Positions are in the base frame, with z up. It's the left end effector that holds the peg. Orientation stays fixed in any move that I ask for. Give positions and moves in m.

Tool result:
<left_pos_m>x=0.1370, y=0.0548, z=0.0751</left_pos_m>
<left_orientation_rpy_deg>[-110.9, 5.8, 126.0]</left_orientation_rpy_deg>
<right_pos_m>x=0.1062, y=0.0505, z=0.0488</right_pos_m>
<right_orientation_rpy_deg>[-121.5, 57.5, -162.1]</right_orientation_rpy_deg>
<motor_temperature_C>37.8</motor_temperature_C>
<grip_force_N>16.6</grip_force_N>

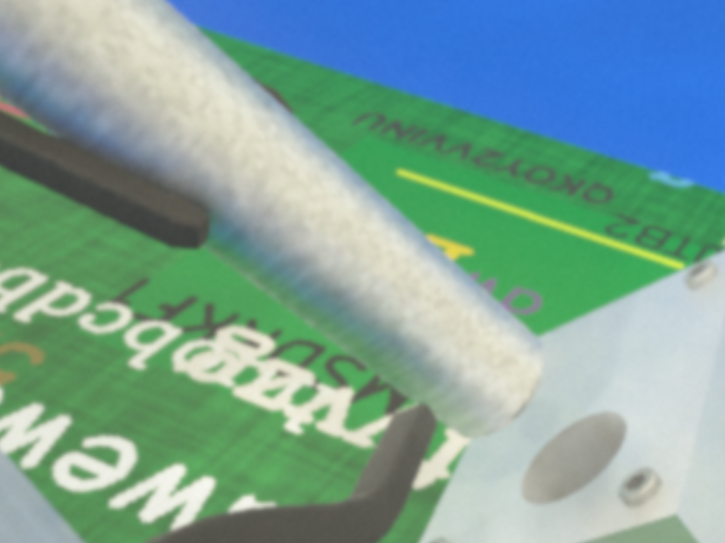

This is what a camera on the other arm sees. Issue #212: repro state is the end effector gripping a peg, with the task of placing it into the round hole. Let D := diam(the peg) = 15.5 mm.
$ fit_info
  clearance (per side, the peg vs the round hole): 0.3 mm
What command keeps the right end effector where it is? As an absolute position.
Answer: x=0.1062, y=0.0505, z=0.0488
